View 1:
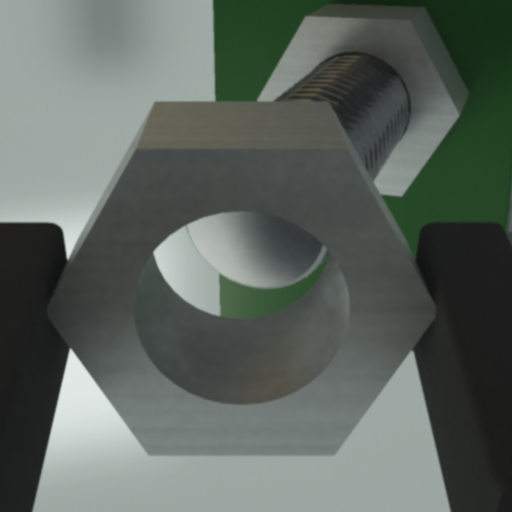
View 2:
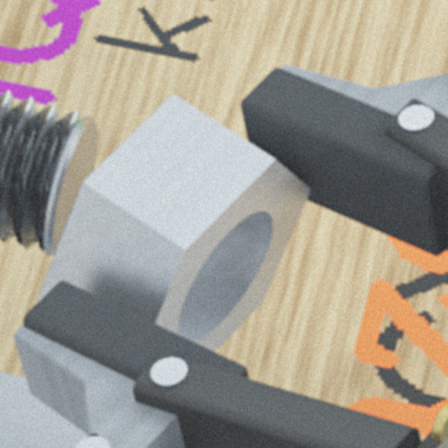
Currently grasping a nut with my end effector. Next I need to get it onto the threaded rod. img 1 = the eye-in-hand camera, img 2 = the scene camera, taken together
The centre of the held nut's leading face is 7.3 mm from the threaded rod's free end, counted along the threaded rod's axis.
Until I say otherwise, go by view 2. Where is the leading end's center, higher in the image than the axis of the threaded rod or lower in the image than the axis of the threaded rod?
lower
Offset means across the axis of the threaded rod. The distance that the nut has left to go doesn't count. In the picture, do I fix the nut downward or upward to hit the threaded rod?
Fix it upward in the picture.
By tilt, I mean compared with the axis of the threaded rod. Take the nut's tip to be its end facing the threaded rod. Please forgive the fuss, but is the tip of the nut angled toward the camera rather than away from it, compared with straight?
No
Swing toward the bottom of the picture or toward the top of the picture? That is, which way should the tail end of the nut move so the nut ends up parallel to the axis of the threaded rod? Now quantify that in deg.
up, 16°
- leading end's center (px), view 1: (241, 238)
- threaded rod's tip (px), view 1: (253, 218)
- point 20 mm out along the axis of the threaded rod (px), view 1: (187, 290)
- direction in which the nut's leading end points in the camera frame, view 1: [0.00, -0.31, 0.95]
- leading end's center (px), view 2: (125, 210)
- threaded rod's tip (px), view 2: (75, 187)
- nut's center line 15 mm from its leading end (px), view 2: (213, 269)
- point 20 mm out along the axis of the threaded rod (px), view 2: (218, 227)
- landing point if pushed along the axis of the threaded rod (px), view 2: (73, 196)
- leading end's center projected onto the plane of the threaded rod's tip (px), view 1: (262, 215)
